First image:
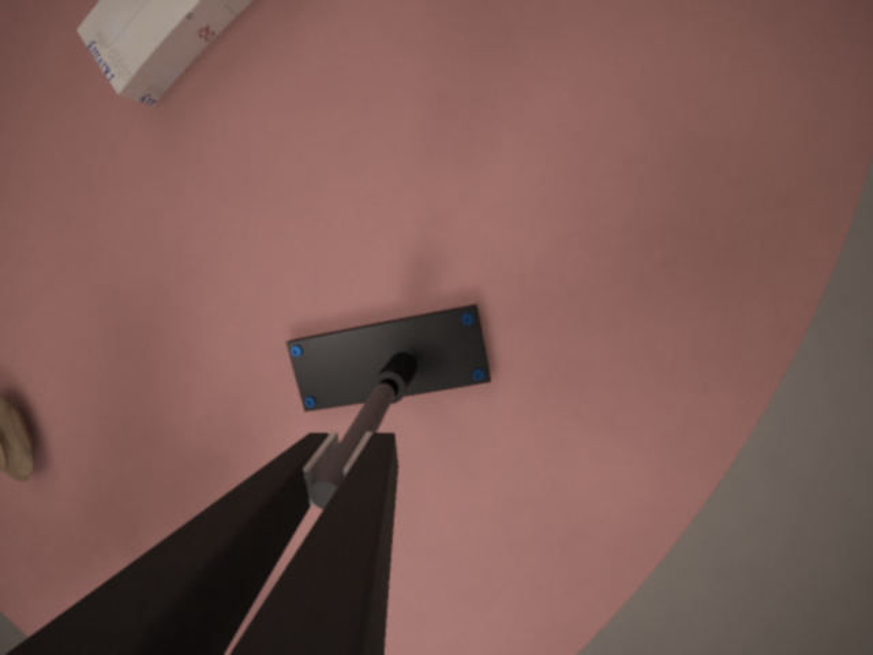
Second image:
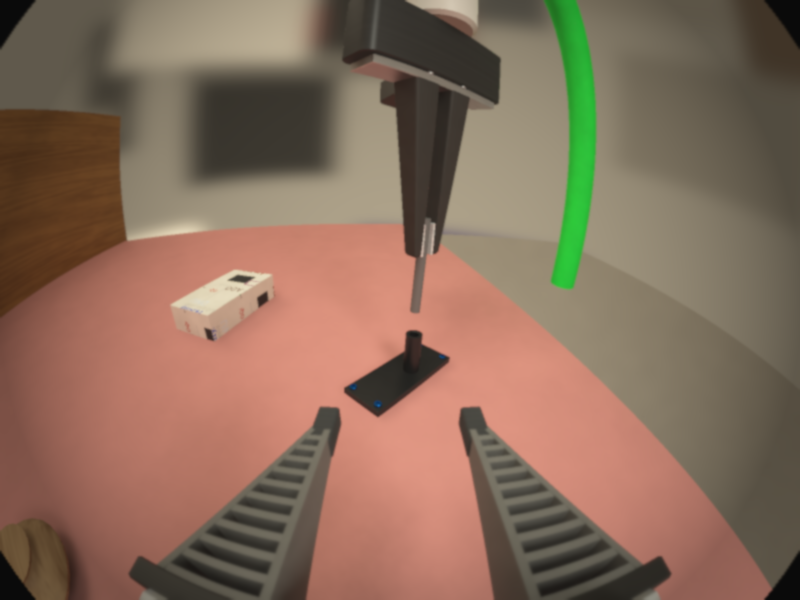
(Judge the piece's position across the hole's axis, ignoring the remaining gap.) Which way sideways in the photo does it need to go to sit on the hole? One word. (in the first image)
left
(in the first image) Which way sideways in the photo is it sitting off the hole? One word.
right
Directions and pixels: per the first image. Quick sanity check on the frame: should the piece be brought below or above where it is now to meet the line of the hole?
Below
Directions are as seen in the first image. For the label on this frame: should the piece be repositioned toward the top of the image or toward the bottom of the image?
Bottom
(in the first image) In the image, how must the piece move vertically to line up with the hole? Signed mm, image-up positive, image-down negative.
-3.8 mm
